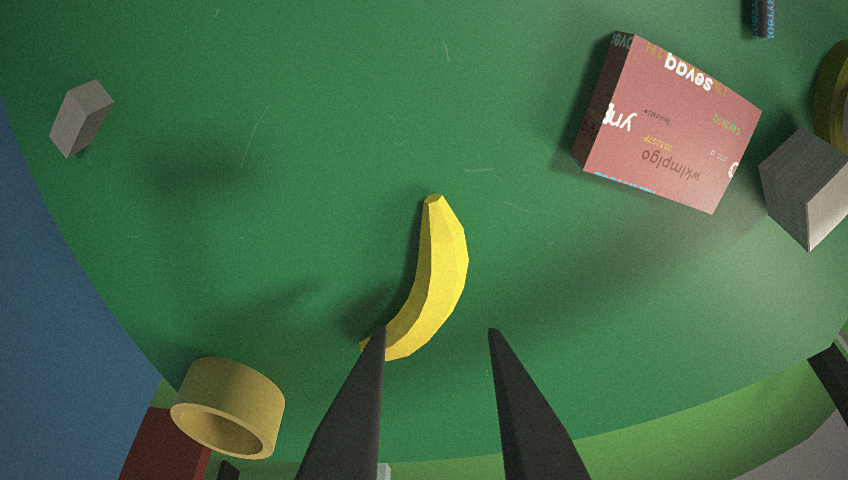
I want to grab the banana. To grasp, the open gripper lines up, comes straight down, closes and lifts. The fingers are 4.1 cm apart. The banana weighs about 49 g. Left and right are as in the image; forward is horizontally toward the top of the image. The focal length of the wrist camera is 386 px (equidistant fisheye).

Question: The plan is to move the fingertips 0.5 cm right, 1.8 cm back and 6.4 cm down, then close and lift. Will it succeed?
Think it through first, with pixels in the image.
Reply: Open fingertips: [405, 266] and [478, 268]
Their height above the table: 0.8 cm
Way in: clear.
The fingers overlap it by 1.7 cm from their tips.
Width at the pads: 2.7 cm
Once gripped, the pads press on it about 5° from head-on.
Weight: about 49 g
Center of mass: [421, 301], 2.5 cm horizontally from the middle of where it's gripped
The pads can hold that.
Answer: Yes
